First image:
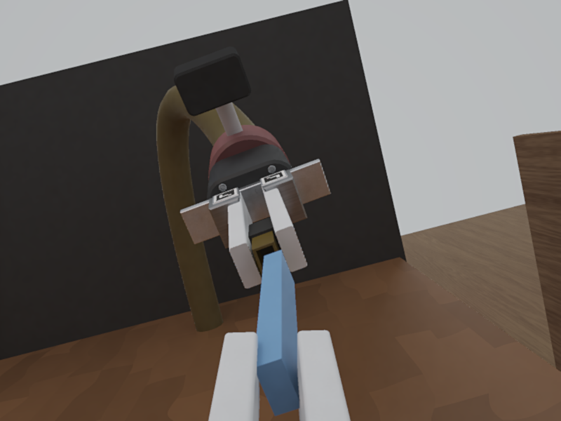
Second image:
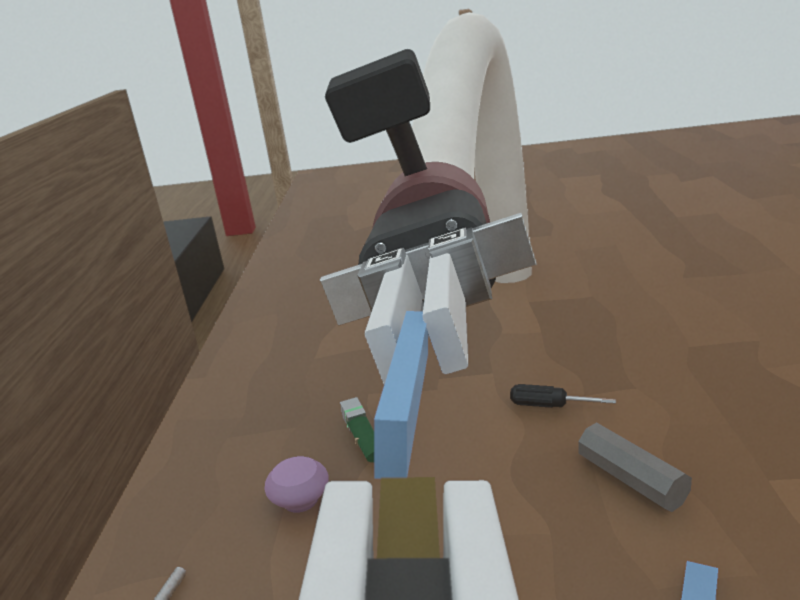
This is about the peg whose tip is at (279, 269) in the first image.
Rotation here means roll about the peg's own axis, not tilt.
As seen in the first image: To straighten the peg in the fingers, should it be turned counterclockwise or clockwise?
Clockwise
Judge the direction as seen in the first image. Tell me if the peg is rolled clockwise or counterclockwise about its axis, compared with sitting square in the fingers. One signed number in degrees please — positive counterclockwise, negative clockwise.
19.6
